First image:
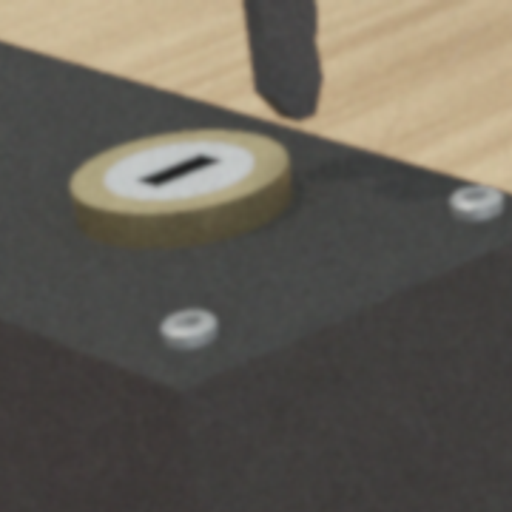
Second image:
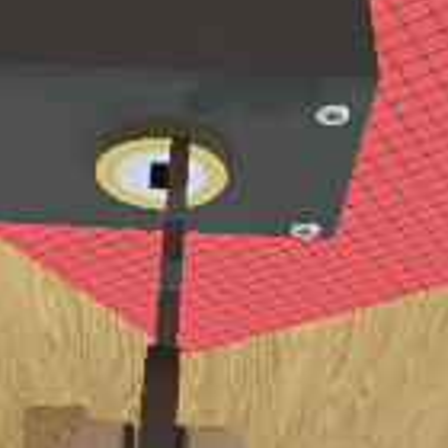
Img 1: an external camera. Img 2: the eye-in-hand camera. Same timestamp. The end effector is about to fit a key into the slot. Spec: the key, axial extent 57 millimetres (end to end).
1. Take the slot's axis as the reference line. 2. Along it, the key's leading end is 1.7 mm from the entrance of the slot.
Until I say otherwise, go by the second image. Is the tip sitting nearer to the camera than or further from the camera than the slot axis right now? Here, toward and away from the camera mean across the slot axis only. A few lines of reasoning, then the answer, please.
The second image: tip at [180, 141], slot at [161, 175]
The first image: tip at [298, 116], slot at [179, 170]
Let g be the gap along the axis, d the offset away from the second image's camera, and s the offset to the right in the second image
s ≈ 2.5 mm
In the second image it looks -4.6 mm out along the axis: 0.85 g + 0.53 d - 0.01 s = -4.6
In the first image it looks 10.8 mm across the axis (right is positive): -0.81 d + 0.58 s = 10.8
Solving: g = 1.8 mm, d = -11.5 mm
So: nearer

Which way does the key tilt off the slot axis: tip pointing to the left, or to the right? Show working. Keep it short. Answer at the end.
Tip at [180, 141]
30 mm back along its center line: [164, 364]
If it were straight, that would be at [174, 367]
The difference has a component of 9.6 px to the left
At about 8.99 px/mm, that's 9.6 / 8.99 = 1.1 mm
Its rear end leans asin(1.1 / 30) = 2° that way, so its tip points to the right
So: right

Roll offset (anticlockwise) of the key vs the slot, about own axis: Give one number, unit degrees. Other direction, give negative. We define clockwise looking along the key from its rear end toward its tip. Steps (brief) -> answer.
Across its tip, its midline runs from [171, 140] to [190, 142]
Matched to the slot, that would run from [171, 140] to [190, 142]
So it's rolled about 0°
So: 0

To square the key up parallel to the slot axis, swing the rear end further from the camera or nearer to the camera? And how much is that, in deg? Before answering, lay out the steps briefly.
If it were straight, the key would be seen about 56° from end-on
It's seen about 55° from end-on
Its rear end leans 56 - 55 = 1° nearer to the camera, so its tip points further from the camera
So: further, 1°
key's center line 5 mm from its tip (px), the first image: [290, 60]
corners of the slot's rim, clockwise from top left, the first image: [133, 181], [201, 153], [224, 161], [157, 188]
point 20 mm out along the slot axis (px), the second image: [154, 310]
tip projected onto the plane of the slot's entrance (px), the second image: [181, 130]
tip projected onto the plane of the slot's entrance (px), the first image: [300, 135]
